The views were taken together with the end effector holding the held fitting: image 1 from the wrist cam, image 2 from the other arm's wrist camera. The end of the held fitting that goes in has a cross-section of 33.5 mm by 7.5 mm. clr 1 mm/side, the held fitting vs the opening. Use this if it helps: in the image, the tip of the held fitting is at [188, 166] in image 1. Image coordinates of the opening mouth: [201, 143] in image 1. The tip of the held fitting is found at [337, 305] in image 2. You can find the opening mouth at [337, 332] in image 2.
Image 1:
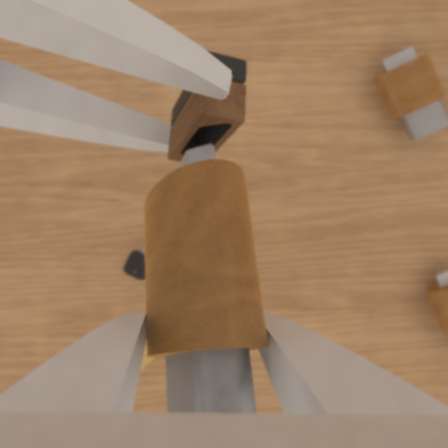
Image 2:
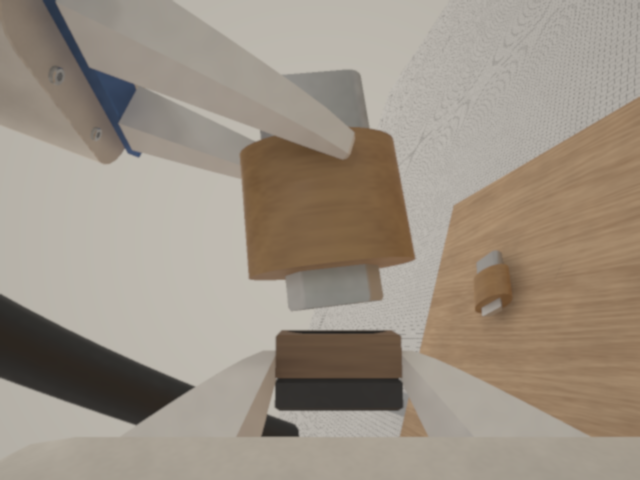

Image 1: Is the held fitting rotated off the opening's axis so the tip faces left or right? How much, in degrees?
left, 8 deg

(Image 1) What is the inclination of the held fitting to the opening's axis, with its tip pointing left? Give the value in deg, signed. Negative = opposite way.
+8

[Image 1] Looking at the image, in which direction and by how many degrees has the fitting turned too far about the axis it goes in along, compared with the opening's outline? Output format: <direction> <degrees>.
counterclockwise 2

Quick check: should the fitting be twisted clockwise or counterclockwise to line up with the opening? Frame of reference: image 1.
clockwise

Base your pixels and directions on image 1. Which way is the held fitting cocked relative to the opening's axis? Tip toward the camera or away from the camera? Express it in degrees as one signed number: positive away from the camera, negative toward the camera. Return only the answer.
+5

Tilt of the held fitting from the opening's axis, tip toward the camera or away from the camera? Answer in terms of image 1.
away

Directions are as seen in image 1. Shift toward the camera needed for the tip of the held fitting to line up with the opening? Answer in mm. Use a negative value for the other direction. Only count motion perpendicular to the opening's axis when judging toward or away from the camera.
-1.2

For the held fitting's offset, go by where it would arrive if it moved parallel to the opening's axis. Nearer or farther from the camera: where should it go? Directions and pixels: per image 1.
farther

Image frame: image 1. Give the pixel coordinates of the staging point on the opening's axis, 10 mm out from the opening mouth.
[199, 169]

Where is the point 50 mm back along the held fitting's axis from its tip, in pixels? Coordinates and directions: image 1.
[200, 321]

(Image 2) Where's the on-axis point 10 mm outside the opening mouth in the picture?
[337, 302]

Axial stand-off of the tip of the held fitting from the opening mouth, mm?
9.4 mm

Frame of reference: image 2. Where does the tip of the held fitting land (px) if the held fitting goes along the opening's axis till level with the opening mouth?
[337, 333]

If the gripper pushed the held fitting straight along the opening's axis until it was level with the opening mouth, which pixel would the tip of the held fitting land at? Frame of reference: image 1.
[190, 141]

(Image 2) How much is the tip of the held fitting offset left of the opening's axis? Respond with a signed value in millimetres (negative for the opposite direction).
-0.1
